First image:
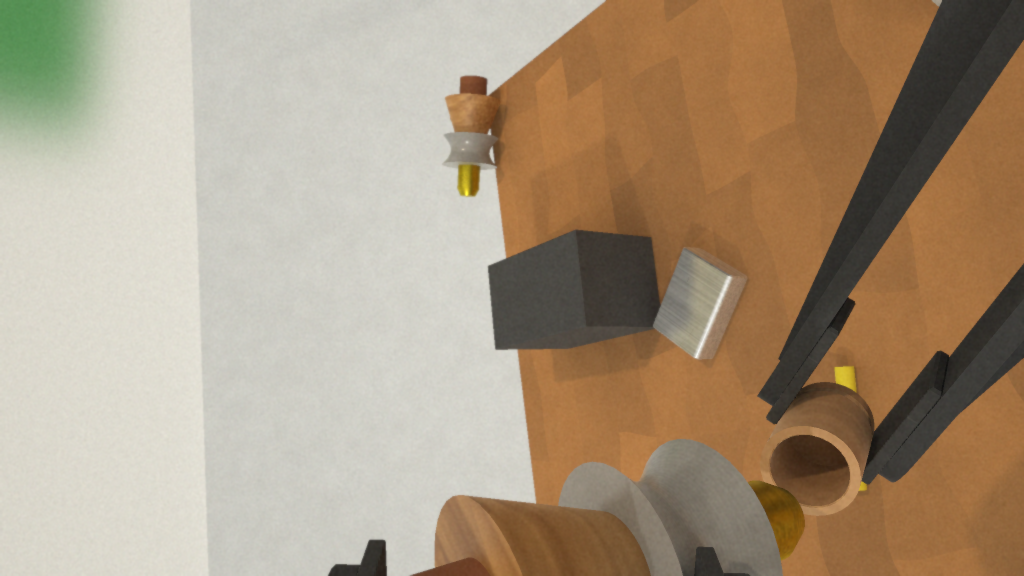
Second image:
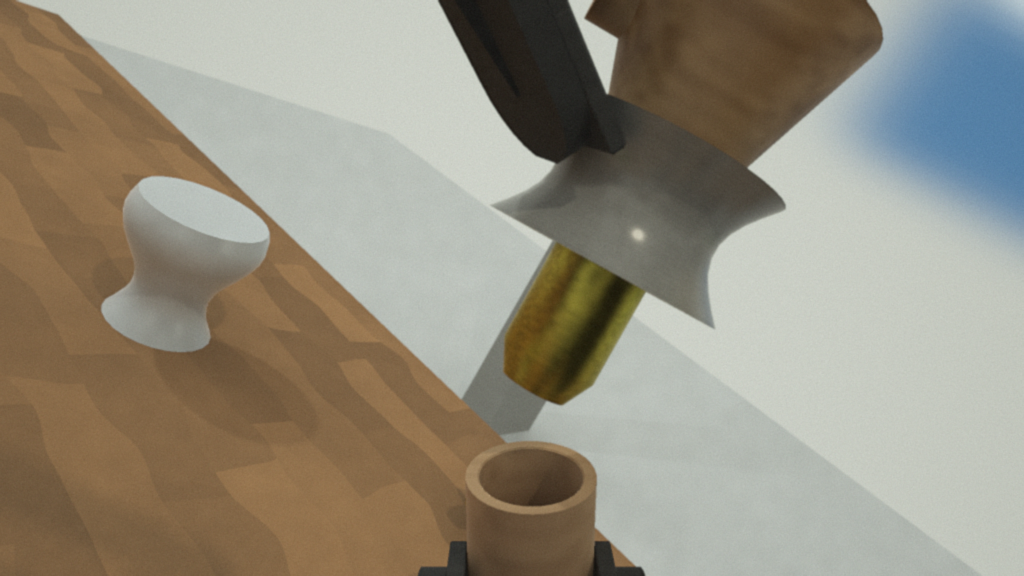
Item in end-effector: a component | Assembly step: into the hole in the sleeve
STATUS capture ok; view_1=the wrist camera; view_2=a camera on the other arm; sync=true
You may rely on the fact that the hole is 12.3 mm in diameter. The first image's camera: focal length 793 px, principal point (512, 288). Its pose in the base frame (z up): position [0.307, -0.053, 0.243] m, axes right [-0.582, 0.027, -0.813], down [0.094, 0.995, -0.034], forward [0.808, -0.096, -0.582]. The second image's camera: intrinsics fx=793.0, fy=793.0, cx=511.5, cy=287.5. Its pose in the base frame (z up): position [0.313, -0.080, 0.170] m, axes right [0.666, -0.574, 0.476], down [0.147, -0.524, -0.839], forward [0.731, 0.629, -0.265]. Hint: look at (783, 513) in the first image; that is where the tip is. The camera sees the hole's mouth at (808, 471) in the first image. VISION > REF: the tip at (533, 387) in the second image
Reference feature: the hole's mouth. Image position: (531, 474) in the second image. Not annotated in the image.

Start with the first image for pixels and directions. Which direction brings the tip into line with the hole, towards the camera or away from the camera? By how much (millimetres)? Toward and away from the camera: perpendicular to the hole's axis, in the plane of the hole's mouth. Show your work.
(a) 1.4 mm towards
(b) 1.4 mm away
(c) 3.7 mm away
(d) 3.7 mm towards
The first image: tip at (783, 513), hole at (808, 471)
The second image: tip at (533, 387), hole at (531, 474)
Let g be the gap along the axis, d the offset away from the first image's camera, and s the offset to the right in the first image
s ≈ -1.0 mm
In the first image it looks 7.5 mm out along the axis: 0.44 g + 0.9 d + 0.01 s = 7.5
In the second image it looks 10.1 mm out along the axis: 0.84 g + 0.53 d - 0.12 s = 10.1
Solving: g = 9.6 mm, d = 3.7 mm
Answer: d
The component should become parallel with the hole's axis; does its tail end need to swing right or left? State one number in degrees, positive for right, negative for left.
31
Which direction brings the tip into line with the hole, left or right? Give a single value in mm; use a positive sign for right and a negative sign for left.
1.0
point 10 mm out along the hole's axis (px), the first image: (797, 498)
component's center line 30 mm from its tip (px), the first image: (625, 568)
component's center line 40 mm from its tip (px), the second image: (702, 85)
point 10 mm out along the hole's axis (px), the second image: (531, 398)
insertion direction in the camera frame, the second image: [0.00, 0.94, 0.33]
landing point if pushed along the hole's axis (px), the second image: (532, 457)
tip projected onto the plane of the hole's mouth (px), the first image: (794, 487)
